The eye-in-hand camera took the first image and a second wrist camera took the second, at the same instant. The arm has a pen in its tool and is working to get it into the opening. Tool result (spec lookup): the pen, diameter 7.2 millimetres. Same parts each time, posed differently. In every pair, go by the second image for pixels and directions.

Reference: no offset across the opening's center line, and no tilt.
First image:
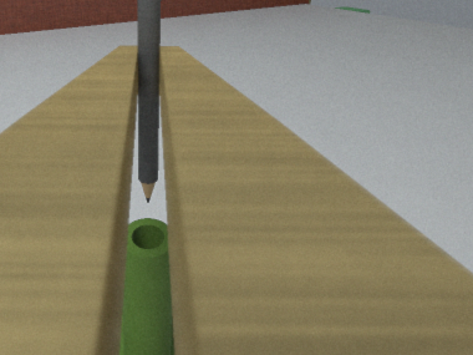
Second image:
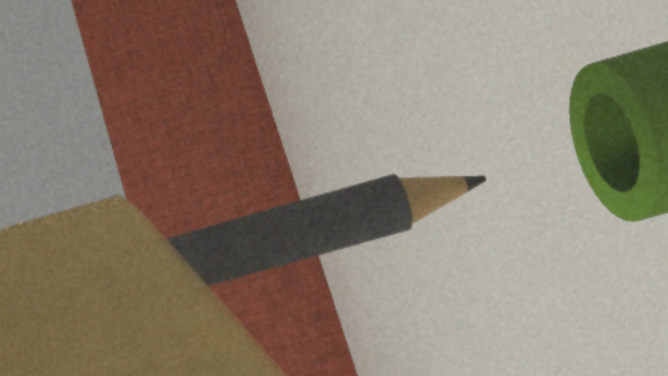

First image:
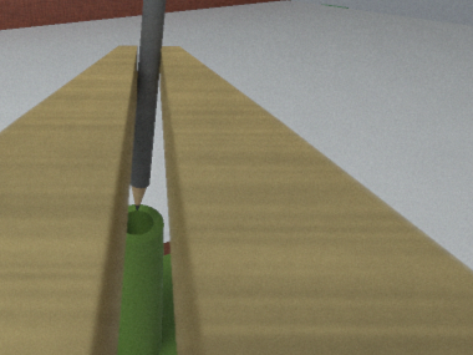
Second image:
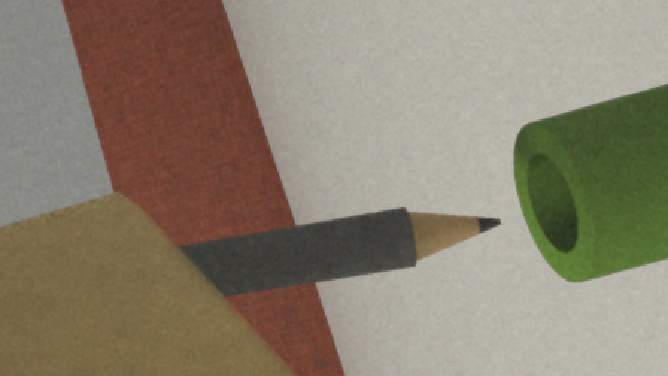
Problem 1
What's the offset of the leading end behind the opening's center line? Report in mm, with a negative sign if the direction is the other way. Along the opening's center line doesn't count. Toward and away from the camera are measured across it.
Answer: -2
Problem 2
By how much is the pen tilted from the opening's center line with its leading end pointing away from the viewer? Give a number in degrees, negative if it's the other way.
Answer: -4
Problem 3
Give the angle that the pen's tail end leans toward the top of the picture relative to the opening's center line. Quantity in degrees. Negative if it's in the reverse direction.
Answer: +6
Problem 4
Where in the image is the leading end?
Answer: (499, 221)
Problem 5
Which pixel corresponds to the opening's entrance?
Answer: (551, 203)
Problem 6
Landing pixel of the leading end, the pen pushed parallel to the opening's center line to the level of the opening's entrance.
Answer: (559, 205)

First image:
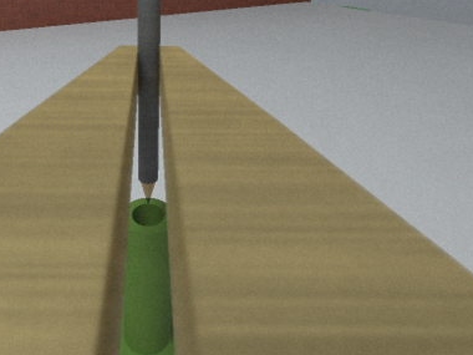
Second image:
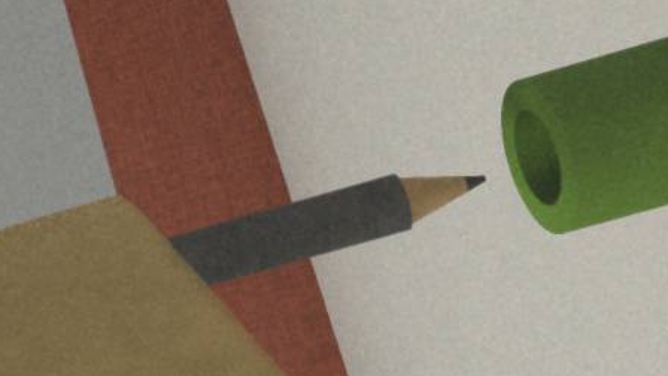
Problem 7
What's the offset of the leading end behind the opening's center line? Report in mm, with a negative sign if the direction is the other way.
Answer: -2
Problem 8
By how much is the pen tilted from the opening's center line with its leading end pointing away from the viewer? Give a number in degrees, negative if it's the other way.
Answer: 0
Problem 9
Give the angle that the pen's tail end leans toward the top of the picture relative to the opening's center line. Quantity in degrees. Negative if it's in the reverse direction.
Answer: 0
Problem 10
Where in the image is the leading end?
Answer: (484, 178)
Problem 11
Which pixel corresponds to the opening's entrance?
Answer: (536, 157)
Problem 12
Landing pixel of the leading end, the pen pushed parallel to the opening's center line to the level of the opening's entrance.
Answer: (546, 161)

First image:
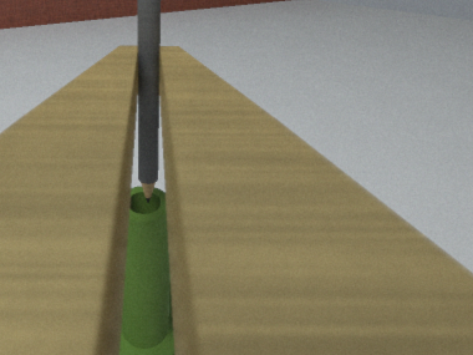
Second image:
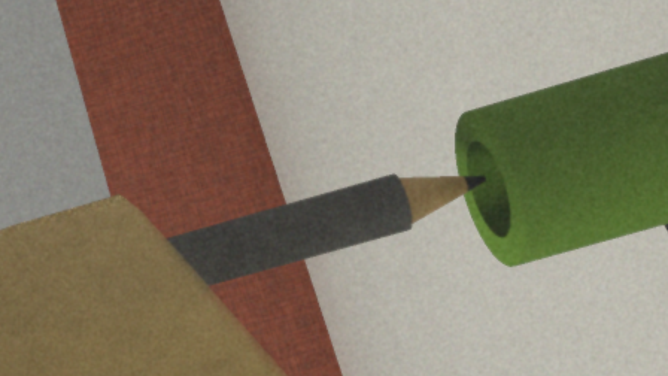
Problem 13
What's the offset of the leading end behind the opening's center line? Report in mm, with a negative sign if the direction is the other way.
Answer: -1
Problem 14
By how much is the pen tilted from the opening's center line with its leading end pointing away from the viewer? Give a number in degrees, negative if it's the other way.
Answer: 0
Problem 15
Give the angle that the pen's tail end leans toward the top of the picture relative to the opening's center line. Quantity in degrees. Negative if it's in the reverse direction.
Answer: 0
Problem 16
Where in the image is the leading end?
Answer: (484, 178)
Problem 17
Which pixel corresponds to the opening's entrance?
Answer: (487, 189)
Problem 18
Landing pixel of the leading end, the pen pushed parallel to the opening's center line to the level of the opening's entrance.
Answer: (486, 178)

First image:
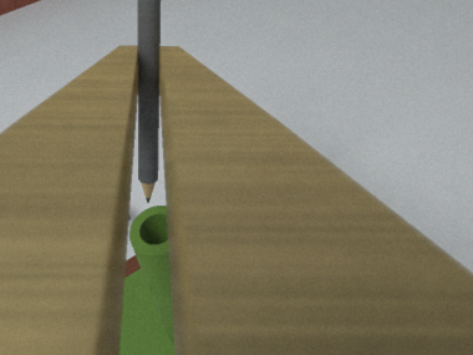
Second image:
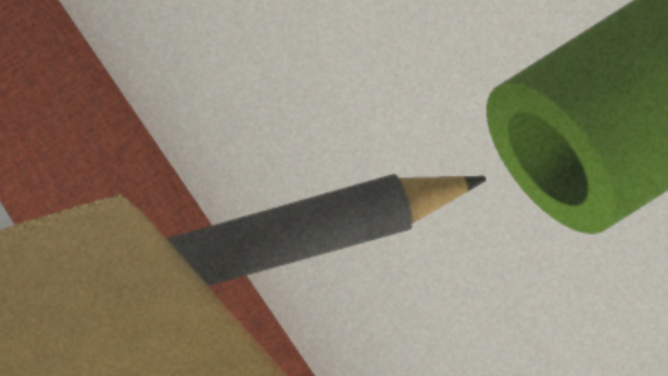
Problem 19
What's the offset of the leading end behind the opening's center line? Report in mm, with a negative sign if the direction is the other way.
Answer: +9
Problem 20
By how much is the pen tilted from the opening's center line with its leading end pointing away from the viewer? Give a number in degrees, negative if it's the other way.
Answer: -3
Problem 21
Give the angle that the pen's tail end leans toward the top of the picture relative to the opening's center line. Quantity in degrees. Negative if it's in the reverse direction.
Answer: +17
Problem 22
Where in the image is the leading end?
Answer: (484, 178)
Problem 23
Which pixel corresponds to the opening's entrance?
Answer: (546, 159)
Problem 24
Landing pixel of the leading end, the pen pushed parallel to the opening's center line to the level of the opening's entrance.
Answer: (505, 165)

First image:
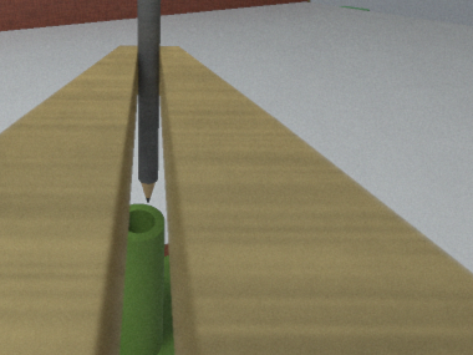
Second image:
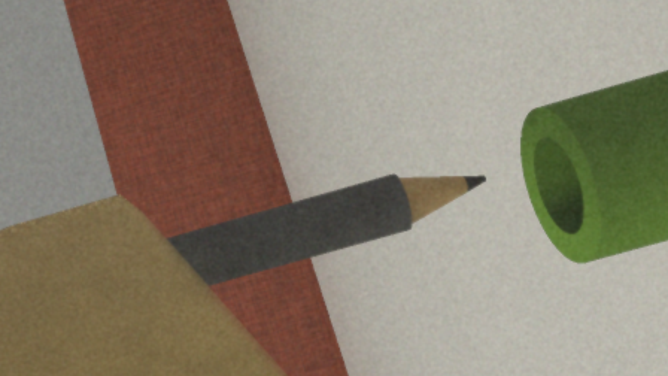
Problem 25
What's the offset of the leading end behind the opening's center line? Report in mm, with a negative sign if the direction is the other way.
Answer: -1
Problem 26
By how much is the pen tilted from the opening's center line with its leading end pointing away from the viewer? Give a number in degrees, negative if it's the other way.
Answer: 0
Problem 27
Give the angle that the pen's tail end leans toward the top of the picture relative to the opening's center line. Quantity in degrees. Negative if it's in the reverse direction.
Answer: 0
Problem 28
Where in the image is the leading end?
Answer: (484, 178)
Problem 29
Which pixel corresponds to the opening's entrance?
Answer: (557, 185)
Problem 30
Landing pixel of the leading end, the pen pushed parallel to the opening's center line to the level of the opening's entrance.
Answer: (554, 159)
